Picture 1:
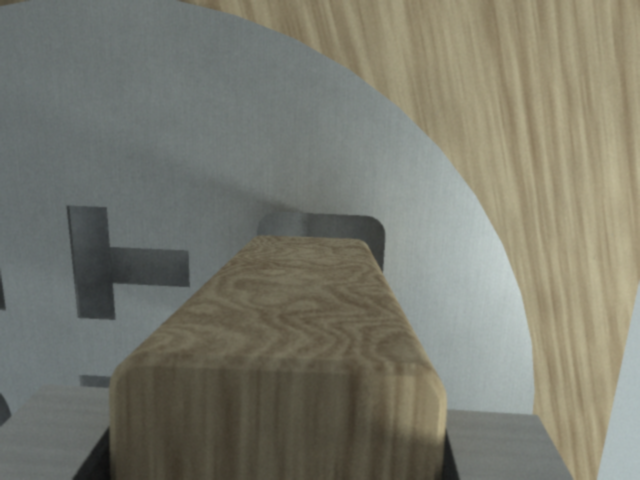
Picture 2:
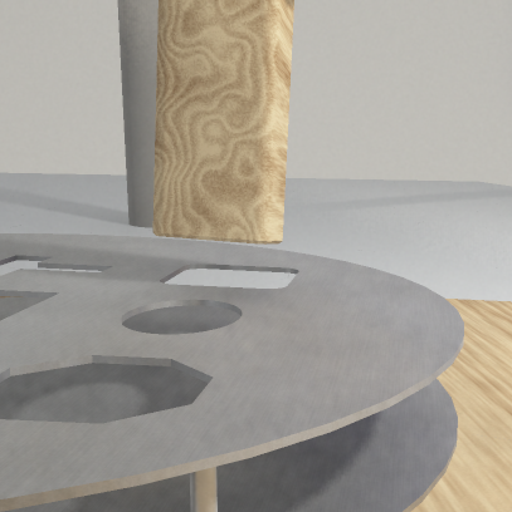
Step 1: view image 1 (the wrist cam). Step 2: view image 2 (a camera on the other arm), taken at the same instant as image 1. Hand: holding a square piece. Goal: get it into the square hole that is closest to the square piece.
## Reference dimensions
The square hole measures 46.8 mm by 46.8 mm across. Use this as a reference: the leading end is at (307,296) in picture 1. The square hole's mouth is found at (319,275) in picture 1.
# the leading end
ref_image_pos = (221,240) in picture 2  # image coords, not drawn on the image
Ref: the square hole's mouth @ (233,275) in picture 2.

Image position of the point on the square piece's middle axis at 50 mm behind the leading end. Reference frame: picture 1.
(299,346)

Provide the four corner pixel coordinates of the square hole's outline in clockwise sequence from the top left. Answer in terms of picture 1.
(257,210), (387,216), (378,336), (256,329)

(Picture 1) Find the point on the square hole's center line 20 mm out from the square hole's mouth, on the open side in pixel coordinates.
(316,294)

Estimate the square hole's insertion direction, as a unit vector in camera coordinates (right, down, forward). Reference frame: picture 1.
[0.05, -0.26, 0.96]

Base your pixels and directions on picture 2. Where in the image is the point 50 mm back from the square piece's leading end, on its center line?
(226,103)

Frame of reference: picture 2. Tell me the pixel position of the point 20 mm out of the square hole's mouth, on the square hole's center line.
(232,223)

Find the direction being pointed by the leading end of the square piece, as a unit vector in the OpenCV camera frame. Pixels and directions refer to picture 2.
[-0.08, 0.98, 0.17]

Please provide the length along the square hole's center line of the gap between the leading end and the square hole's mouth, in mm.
14.0 mm

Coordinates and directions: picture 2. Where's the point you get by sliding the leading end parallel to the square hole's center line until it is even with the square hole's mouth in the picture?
(221,276)

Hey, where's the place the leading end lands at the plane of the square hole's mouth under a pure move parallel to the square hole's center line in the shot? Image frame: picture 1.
(309,282)

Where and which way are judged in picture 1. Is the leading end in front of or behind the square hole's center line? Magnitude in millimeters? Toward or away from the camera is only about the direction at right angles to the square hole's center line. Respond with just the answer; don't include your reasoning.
Behind, 3.4 mm

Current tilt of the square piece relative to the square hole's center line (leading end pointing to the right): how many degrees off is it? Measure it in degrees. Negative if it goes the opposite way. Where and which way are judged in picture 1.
-1

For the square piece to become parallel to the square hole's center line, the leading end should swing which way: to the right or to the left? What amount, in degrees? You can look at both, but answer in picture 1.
Right, 1°

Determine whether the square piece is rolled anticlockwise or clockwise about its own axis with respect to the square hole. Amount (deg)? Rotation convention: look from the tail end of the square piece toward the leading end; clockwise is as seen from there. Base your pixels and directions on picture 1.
0°

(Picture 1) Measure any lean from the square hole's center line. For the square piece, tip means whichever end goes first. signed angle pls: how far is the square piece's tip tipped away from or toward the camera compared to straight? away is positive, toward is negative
+7°

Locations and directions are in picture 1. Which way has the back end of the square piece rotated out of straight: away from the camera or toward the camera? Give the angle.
Toward the camera, 7°

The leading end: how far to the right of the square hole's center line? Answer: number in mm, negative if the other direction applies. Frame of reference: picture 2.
-4.2

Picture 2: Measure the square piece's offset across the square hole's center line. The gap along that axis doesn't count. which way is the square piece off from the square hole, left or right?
left

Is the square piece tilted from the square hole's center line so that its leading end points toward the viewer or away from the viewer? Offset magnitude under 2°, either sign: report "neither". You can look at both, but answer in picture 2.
Toward

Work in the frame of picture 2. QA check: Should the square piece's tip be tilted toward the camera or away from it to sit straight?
The tip should be tilted 7° away from the camera.
